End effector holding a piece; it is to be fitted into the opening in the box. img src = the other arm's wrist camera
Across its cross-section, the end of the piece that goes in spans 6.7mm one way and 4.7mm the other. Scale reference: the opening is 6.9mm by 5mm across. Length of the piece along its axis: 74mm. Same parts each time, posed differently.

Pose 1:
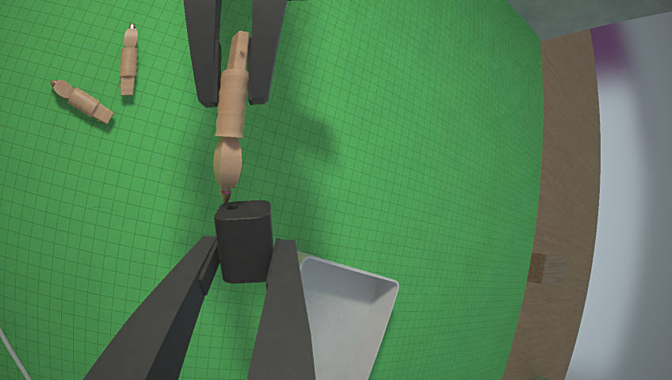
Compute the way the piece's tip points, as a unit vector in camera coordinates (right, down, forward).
[-0.09, 0.99, 0.10]
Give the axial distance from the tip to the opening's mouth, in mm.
1.7

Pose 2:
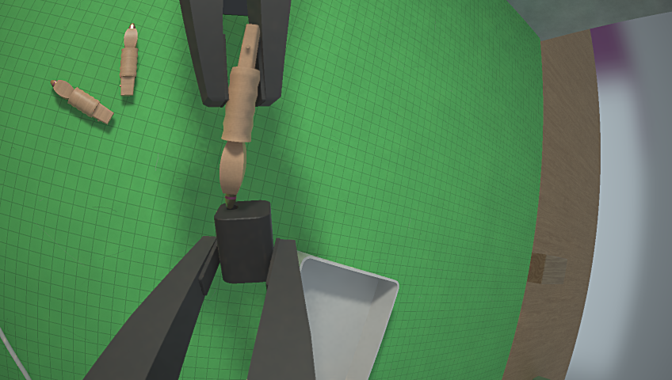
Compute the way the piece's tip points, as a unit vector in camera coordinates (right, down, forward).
[-0.15, 0.97, 0.19]
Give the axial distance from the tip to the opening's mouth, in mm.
1.1

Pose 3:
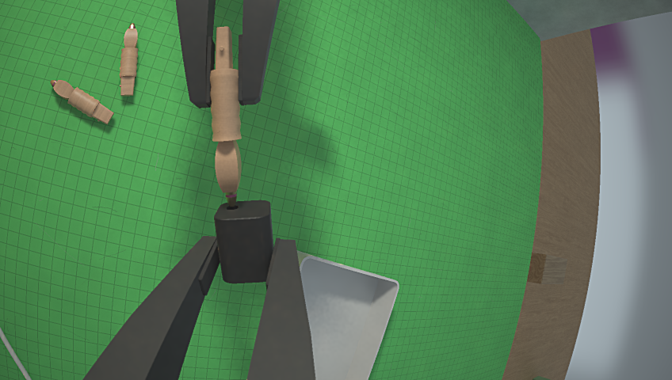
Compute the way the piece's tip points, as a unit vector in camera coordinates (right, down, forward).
[0.02, 0.97, 0.23]
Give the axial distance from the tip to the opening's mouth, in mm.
0.8

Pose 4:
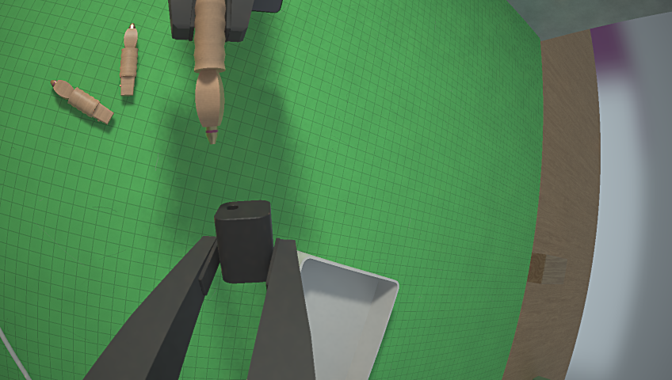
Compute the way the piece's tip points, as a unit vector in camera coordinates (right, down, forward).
[0.02, 0.97, 0.23]
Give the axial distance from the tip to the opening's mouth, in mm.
28.2

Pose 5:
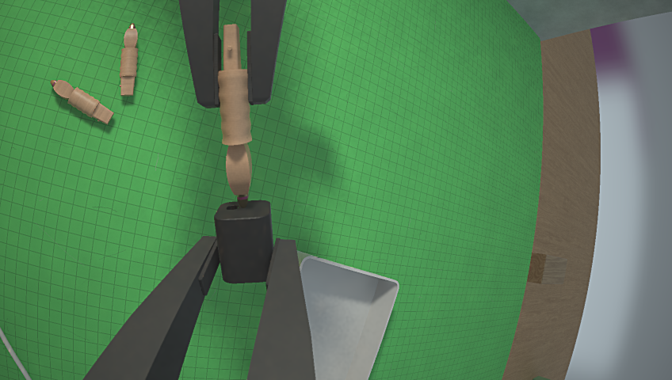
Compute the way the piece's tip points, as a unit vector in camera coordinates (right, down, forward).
[0.02, 0.95, 0.32]
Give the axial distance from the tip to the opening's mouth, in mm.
0.3

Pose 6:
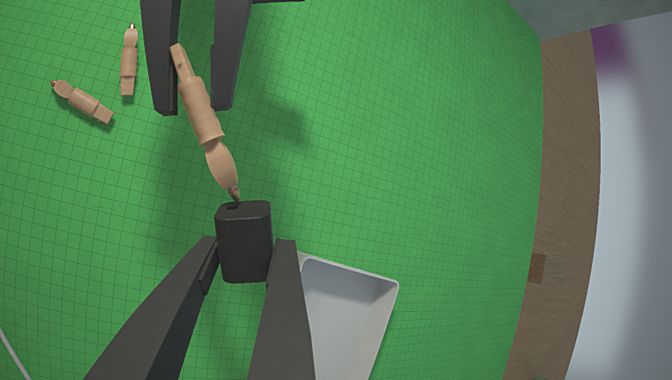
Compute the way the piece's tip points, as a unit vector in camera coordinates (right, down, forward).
[0.38, 0.91, 0.18]
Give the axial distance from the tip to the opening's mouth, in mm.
2.0

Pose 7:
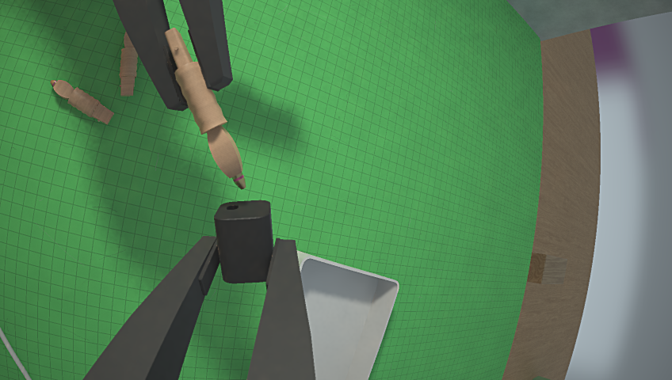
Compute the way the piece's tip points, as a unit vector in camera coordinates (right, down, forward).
[0.40, 0.88, 0.27]
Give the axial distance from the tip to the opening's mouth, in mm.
7.9

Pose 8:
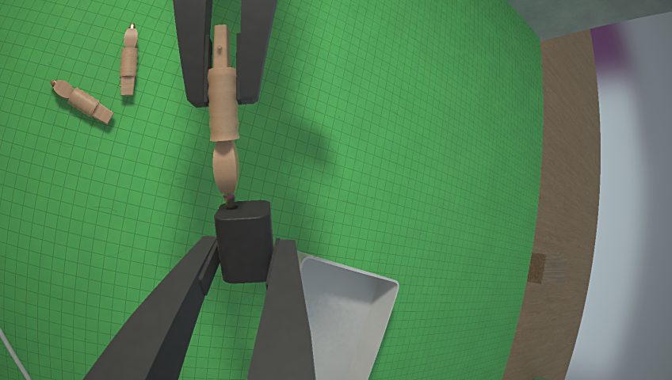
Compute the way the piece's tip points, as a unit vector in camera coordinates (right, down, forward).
[0.02, 0.97, 0.23]
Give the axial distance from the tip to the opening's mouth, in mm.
1.1
